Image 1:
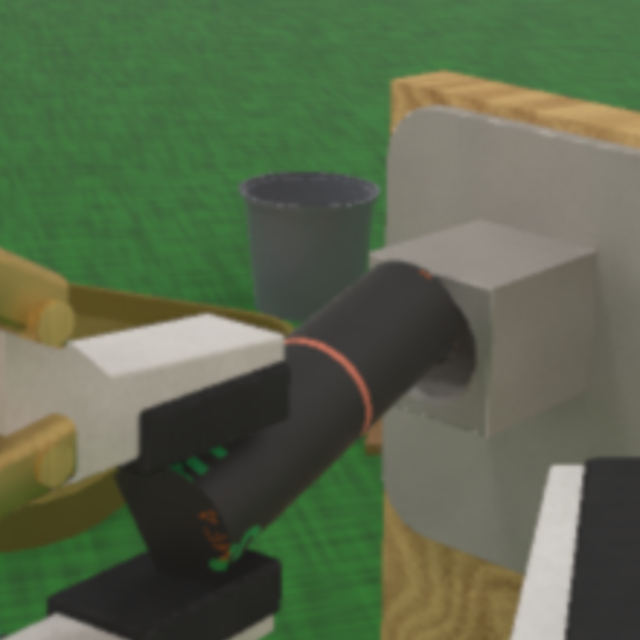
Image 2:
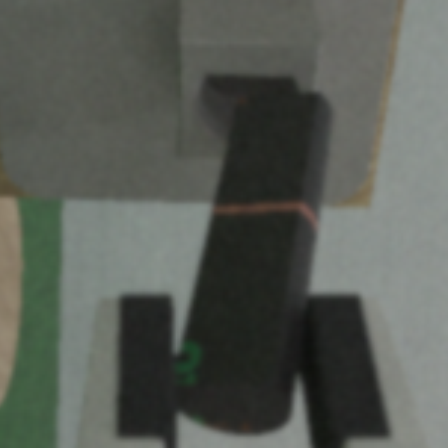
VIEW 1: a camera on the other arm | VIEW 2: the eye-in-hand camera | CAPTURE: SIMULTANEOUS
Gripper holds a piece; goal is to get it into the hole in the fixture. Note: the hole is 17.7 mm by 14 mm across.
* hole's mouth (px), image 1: [427, 345]
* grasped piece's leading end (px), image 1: [408, 312]
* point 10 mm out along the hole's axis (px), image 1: [383, 362]
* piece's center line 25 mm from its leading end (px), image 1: [319, 390]
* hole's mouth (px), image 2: [246, 103]
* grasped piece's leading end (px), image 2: [284, 115]
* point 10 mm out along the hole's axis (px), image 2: [248, 133]
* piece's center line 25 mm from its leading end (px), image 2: [264, 221]
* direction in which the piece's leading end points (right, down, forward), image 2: [0.22, -0.73, 0.64]
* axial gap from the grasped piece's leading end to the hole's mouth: 4 mm
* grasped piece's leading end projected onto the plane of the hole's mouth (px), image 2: [282, 103]
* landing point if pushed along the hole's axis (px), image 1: [426, 305]
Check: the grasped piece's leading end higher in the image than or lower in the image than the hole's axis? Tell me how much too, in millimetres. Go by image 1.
6 mm higher
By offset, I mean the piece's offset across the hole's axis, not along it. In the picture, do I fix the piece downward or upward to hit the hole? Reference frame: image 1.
Fix it downward in the picture.
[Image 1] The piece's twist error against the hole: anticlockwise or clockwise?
The twist error is anticlockwise.
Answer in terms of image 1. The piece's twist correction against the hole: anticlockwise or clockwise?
The twist correction is clockwise.
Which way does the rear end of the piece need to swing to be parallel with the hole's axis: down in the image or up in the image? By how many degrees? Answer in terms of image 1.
14.2° up
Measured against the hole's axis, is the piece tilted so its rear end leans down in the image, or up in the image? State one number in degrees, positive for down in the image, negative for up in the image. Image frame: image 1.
+14.2
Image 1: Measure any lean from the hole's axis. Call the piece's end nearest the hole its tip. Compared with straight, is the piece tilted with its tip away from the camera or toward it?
It's tilted with its tip away from the camera.
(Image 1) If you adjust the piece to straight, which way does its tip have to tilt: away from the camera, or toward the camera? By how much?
Toward the camera, 5.7 degrees
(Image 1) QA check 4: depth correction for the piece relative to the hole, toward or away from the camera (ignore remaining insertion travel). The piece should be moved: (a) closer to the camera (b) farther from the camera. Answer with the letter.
b
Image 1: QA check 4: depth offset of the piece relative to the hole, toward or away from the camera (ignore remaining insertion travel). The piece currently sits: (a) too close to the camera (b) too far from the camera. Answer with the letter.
a
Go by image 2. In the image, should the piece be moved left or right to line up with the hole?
Left
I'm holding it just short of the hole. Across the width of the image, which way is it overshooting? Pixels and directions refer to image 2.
To the right.
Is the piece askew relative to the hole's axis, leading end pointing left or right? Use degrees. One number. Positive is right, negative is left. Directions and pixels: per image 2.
+11.1
